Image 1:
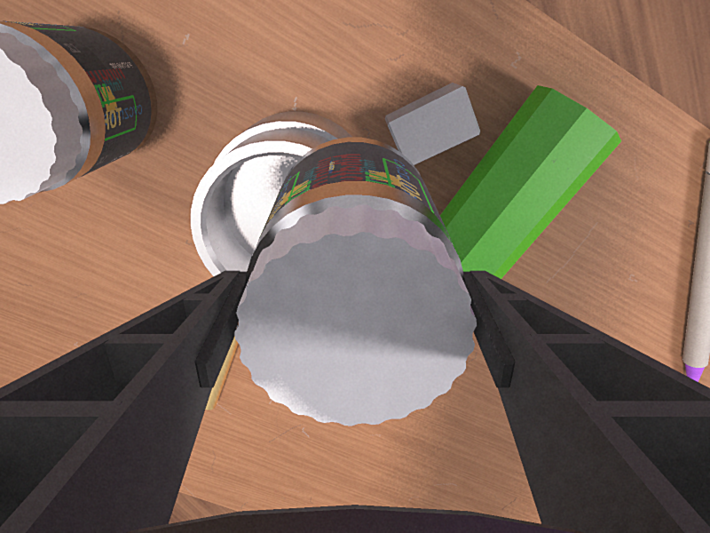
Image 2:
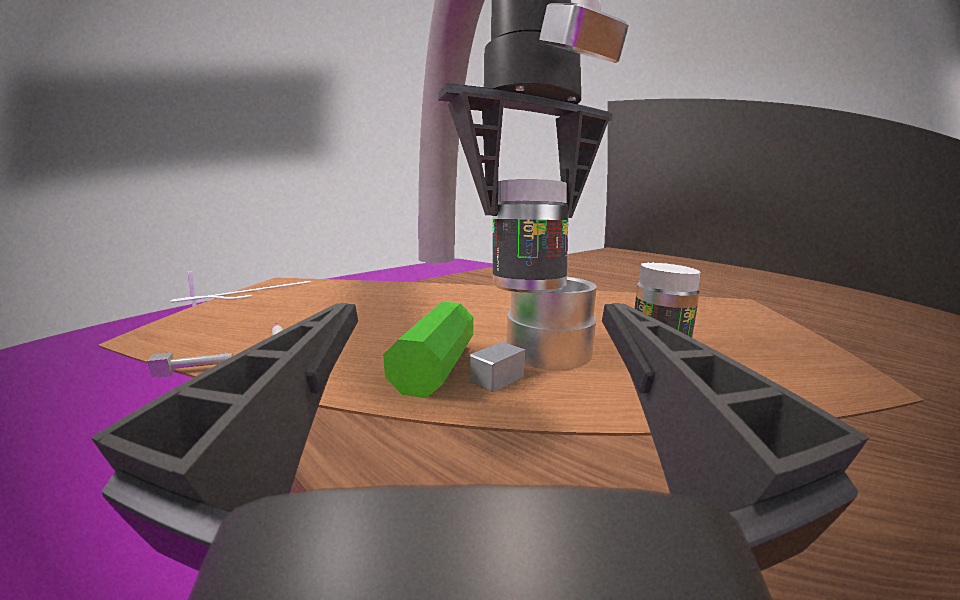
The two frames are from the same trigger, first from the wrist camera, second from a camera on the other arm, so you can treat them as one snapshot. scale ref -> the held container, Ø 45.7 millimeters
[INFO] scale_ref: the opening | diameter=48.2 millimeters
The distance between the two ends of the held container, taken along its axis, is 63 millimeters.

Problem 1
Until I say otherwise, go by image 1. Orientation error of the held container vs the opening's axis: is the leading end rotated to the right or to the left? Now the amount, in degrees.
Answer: left, 1 degree
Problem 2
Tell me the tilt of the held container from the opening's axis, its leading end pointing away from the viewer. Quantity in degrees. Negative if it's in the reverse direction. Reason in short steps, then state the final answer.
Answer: If it were straight, the held container would be seen about 20° from end-on
It's seen about 22° from end-on
Its rear end leans 22 - 20 = 2° away from the viewer, so its leading end points toward the viewer
Answer: -2
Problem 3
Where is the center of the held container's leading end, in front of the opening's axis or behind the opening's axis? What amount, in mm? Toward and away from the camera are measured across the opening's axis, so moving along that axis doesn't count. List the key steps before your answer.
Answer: Image 1: leading end at (353, 211), opening at (281, 233)
Image 2: leading end at (529, 286), opening at (554, 283)
Let g be the gap along the axis, d the offset away from image 1's camera, and s the offset to the right in image 1
s ≈ 20.4 mm
In image 1 it looks -14.3 mm out along the axis: 0.41 g + 0.9 d - 0.16 s = -14.3
In image 2 it looks -2.8 mm out along the axis: 0.98 g + 0.19 d - 0.07 s = -2.8
Solving: g = 1.1 mm, d = -12.8 mm
Answer: in front, 12.8 mm
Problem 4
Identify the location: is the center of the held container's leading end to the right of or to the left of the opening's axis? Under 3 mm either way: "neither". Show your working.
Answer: Leading end at (353, 211), opening at (281, 233)
Gap along the axis ≈ 0.9 mm
Pushed straight in, it lands at (353, 210)
Its miss has a component of 65.5 px to the right
Scale that way ≈ 3.21 px/mm
Offset = 65.5 / 3.21 = 20.4 mm
Answer: right
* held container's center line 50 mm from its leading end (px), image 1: (355, 300)
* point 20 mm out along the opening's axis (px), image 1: (271, 260)
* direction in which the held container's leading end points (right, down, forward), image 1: [-0.01, -0.48, 0.88]
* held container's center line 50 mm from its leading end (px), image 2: (530, 204)
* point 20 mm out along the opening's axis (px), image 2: (555, 253)
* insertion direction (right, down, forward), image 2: [-0.02, 0.97, 0.25]
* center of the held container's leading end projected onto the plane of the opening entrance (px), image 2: (529, 287)
